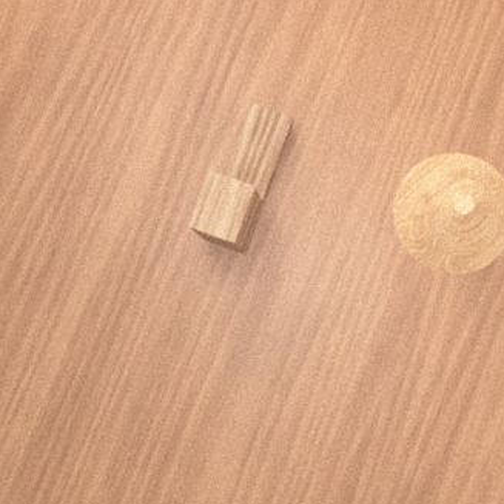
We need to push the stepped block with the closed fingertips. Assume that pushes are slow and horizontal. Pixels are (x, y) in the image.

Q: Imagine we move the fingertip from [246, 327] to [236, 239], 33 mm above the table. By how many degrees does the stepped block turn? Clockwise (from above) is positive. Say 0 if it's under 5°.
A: 0
